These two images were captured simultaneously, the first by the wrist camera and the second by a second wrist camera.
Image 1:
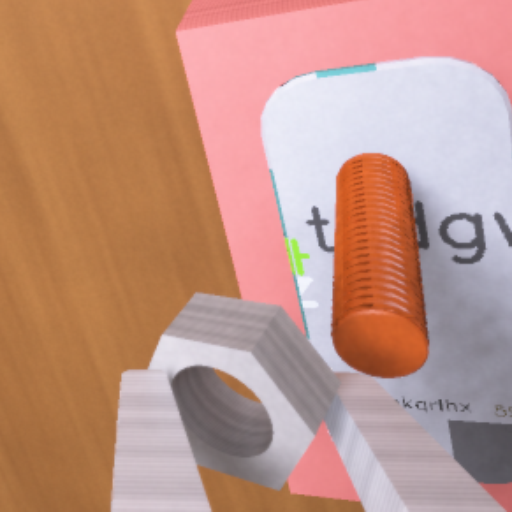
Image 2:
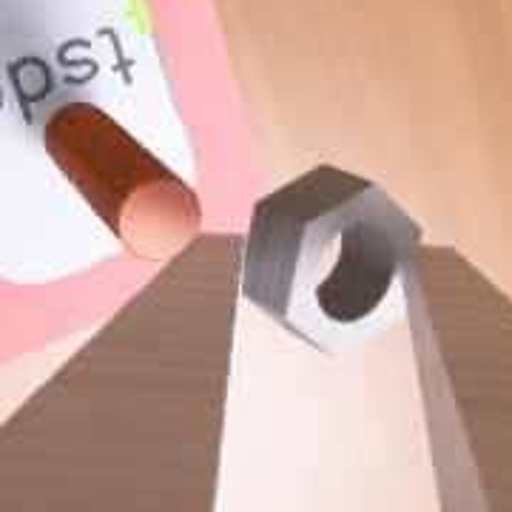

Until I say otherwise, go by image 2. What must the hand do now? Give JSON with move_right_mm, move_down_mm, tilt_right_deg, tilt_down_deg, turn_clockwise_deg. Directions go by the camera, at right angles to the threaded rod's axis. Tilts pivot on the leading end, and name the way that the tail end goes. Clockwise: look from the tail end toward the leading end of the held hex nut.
{"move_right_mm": -12.8, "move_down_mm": -1.7, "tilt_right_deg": -15, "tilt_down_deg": -1, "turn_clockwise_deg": 0}

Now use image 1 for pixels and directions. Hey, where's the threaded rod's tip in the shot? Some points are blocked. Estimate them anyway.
(379, 346)

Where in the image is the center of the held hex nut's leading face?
(251, 361)

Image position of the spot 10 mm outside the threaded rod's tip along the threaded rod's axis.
(382, 412)

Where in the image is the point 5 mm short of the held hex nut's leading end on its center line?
(233, 390)

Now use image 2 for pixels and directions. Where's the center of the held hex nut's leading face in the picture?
(303, 247)

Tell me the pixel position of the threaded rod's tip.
(160, 219)

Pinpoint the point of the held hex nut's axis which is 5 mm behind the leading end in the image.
(334, 262)

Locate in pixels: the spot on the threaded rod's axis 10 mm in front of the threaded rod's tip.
(189, 249)

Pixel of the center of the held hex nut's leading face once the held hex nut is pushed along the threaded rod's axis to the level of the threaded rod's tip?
(270, 220)

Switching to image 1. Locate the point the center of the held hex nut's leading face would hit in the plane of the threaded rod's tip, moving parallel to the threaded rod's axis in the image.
(259, 307)
